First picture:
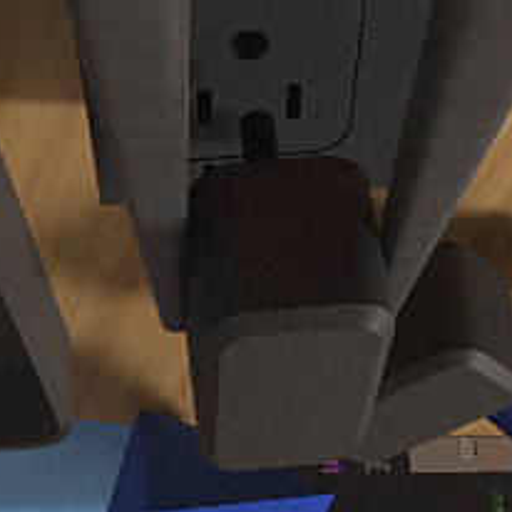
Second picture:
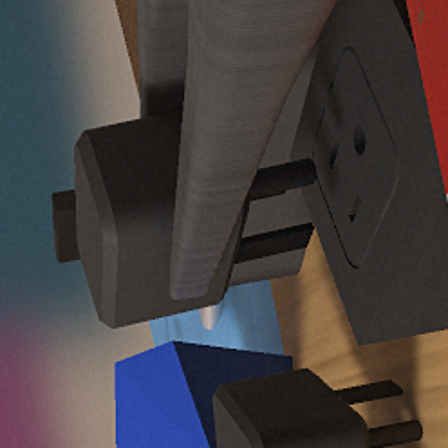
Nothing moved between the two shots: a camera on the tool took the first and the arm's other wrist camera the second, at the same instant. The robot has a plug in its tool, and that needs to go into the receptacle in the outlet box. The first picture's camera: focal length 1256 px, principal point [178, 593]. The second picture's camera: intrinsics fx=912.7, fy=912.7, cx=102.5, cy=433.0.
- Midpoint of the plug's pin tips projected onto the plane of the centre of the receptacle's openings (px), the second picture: [343, 184]
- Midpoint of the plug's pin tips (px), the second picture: [305, 190]
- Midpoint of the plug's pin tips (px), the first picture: [253, 149]

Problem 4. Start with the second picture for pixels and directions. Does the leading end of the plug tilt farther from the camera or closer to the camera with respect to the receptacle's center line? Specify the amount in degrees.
2° farther

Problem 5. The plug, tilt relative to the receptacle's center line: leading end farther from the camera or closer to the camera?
Farther
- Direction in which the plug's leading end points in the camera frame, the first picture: [-0.10, -0.93, 0.37]

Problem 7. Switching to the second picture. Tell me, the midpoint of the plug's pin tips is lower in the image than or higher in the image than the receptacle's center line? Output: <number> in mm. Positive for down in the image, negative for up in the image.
3.6
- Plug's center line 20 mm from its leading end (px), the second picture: [202, 213]
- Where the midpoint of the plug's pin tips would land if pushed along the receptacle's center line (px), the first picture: [250, 107]
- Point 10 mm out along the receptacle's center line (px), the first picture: [253, 135]
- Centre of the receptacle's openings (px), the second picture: [351, 162]
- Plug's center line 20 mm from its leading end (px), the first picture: [271, 267]

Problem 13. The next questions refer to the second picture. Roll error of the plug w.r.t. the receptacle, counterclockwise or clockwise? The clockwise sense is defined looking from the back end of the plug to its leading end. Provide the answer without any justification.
Clockwise

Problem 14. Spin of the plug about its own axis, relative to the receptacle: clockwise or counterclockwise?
Clockwise

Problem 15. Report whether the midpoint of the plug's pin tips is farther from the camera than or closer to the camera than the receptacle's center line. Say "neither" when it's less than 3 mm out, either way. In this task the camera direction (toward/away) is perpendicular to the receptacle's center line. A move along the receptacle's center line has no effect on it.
Farther

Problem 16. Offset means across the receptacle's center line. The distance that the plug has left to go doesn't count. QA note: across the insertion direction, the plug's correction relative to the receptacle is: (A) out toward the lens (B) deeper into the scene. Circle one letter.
A
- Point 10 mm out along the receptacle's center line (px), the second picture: [297, 171]
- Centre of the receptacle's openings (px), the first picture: [249, 78]
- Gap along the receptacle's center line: 7.5 mm

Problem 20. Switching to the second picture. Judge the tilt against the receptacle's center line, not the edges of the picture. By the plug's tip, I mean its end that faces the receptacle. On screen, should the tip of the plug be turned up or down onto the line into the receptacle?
down

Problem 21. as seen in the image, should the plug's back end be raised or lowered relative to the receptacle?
it should be raised.
